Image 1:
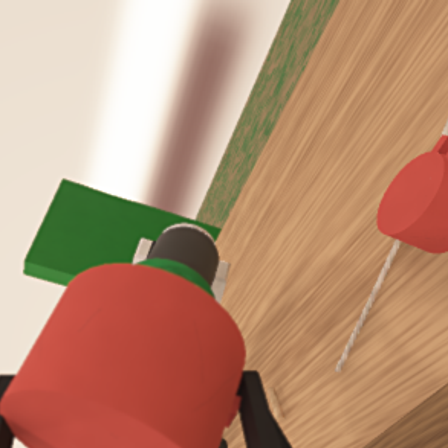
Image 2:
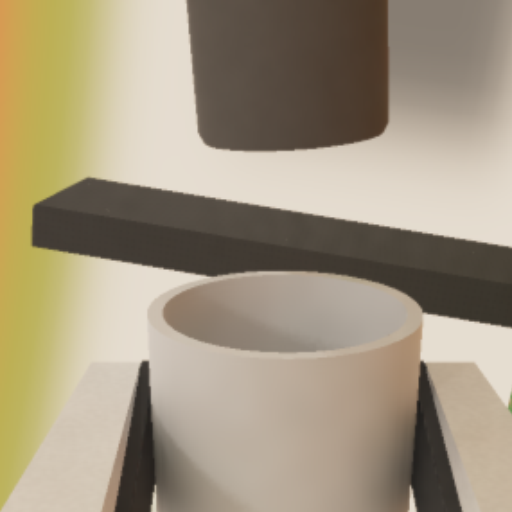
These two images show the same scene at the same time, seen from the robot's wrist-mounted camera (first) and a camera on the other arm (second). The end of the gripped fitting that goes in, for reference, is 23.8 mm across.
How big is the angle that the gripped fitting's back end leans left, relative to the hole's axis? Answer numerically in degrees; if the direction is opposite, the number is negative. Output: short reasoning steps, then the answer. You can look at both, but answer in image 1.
Leading end at [186, 254]
50 mm back along its center line: [140, 359]
If it were straight, that would be at [151, 363]
The difference has a component of 11.6 px left
At about 3.47 px/mm, that's 11.6 / 3.47 = 3.3 mm
Its back end leans asin(3.3 / 50) = 4° that way, so its leading end points right
Answer: +4
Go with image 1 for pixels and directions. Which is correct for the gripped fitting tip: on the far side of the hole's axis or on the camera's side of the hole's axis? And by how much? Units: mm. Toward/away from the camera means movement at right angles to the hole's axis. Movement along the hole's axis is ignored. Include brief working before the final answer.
Image 1: leading end at [186, 254], hole at [174, 288]
Image 2: leading end at [293, 135], hole at [284, 309]
Let g be the gap along the axis, d the offset away from image 1's camera, and s the offset to the right in image 1
s ≈ 0.7 mm
In image 1 it looks -12.7 mm out along the axis: 0.7 g + 0.72 d = -12.7
In image 2 it looks 21.6 mm out along the axis: 0.95 g - 0.31 d = 21.6
Solving: g = 12.9 mm, d = -30.2 mm
Answer: 30.2 mm to the camera's side
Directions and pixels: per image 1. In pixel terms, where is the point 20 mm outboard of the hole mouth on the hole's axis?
[163, 321]
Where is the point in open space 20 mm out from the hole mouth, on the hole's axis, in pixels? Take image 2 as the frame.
[286, 107]
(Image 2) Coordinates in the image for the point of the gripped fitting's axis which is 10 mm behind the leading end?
[289, 50]
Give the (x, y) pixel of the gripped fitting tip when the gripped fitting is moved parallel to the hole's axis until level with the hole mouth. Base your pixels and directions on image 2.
[292, 236]
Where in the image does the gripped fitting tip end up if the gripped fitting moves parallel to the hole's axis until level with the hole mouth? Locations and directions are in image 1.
[193, 233]
